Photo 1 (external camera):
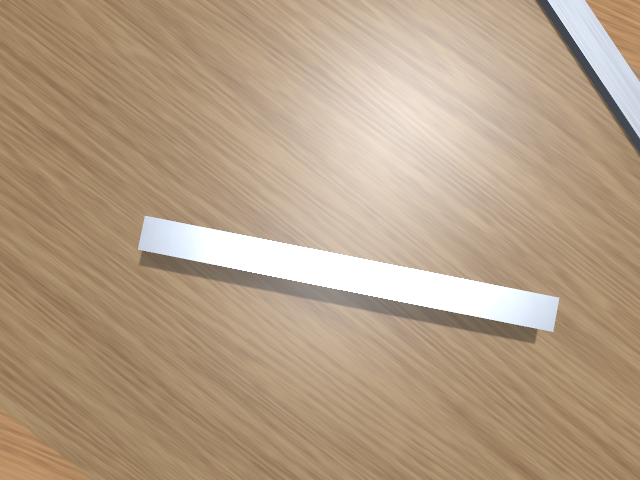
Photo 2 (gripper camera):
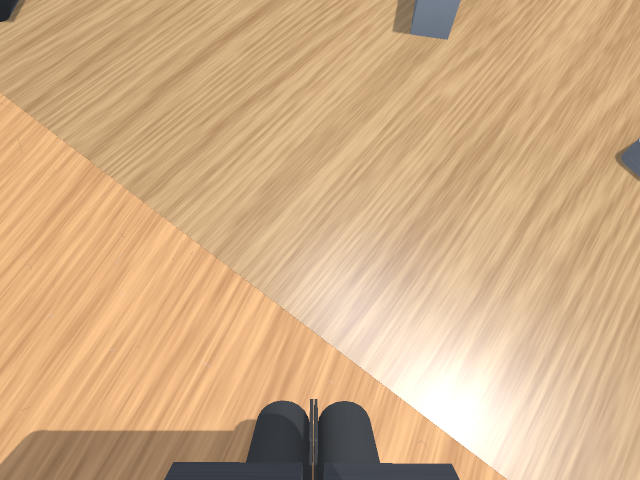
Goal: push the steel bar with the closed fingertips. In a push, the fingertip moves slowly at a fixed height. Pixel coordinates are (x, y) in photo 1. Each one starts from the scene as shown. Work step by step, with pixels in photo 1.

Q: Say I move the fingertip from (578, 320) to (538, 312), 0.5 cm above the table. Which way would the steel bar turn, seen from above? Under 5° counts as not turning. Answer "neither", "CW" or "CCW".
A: Center of mass: (347, 273)
The line of the push goes through the center of mass.
That leaves almost no lever to turn it.
Answer: neither

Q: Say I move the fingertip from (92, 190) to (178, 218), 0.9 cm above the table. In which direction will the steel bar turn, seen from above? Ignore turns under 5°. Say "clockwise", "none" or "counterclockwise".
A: Center of mass: (347, 273)
The line of the push goes through the center of mass.
That leaves almost no lever to turn it.
Answer: none
